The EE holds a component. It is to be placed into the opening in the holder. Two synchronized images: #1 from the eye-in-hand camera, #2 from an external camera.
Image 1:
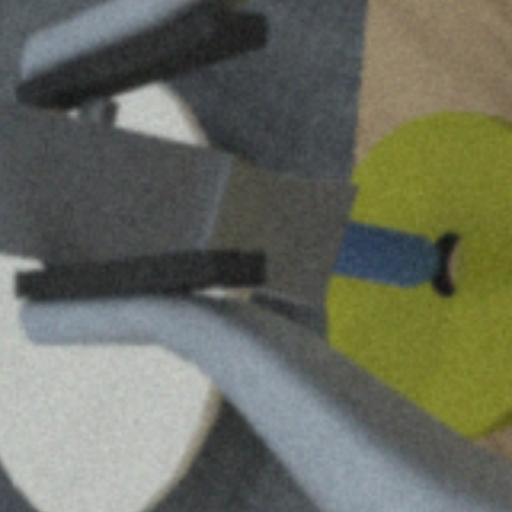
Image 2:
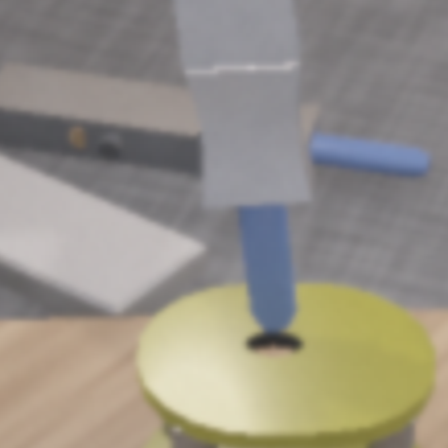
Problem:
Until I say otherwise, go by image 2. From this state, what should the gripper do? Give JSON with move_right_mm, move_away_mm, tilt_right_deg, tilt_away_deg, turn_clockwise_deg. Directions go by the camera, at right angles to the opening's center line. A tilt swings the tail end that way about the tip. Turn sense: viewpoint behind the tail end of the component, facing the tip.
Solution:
{"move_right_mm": -0.1, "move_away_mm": 0.0, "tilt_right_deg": 8, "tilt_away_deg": -9, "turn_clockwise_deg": -8}
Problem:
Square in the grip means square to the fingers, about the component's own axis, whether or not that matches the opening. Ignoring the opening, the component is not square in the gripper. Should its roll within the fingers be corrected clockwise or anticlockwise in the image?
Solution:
Anticlockwise
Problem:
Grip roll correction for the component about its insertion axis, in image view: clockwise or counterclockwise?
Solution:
counterclockwise
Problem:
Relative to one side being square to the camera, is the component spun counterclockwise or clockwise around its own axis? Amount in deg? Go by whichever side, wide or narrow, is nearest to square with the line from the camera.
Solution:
Unclear from this view: somewhere between 16° clockwise and 18° counterclockwise. I'd look again from closer, or from another side.
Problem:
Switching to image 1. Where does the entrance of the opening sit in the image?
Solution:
(448, 264)
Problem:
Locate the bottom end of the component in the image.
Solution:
(427, 264)
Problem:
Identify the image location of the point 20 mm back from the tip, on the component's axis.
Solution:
(271, 232)
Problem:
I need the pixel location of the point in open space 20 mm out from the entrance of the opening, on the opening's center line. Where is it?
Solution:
(261, 258)
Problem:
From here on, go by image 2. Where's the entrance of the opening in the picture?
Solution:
(274, 343)
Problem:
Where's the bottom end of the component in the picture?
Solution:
(275, 325)
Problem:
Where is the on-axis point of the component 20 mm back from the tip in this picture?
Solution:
(255, 151)
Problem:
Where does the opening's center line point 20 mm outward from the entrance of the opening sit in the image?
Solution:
(280, 186)
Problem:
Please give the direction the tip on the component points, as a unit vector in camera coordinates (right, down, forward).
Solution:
[0.04, 0.86, 0.50]
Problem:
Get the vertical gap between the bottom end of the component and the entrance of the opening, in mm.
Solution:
2
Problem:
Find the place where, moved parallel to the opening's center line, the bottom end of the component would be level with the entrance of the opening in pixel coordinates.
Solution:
(274, 343)
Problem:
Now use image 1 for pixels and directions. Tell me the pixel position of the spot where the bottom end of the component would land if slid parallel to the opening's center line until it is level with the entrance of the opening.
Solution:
(448, 265)
